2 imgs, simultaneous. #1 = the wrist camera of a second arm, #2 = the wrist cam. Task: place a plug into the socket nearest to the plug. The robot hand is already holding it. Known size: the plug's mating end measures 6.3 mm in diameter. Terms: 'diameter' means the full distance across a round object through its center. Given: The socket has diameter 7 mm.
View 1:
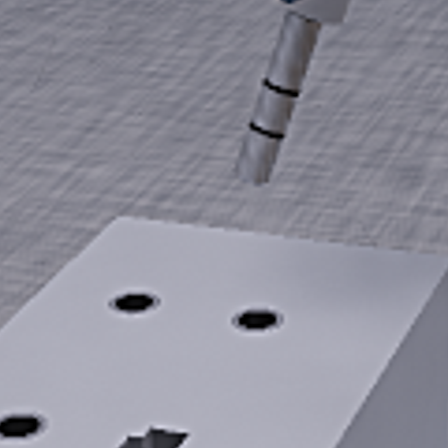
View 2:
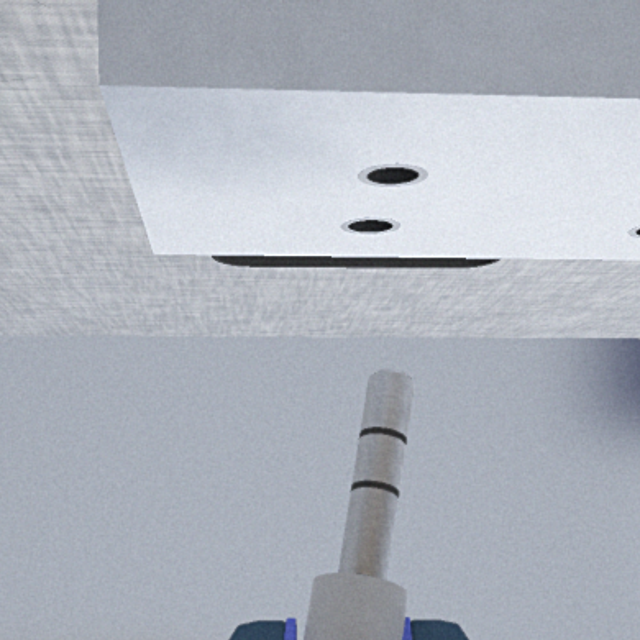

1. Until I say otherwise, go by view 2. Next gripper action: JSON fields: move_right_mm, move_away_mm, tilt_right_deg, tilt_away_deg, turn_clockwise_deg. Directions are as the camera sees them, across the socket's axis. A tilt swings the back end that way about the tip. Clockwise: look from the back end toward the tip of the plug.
{"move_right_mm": 0.1, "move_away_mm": -0.2, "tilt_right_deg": 8, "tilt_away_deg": 19, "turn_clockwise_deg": 0}
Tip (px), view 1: [249, 180]
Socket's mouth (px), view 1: [257, 320]
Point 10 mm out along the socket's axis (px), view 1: [255, 268]
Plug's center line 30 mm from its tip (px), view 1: [307, 9]
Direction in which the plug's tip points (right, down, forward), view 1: [-0.32, 0.81, 0.48]
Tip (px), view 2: [392, 376]
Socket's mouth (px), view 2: [392, 175]
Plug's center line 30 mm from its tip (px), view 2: [360, 587]
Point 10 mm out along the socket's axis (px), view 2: [393, 252]
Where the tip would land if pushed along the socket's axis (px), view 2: [391, 176]
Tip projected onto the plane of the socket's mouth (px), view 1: [256, 319]
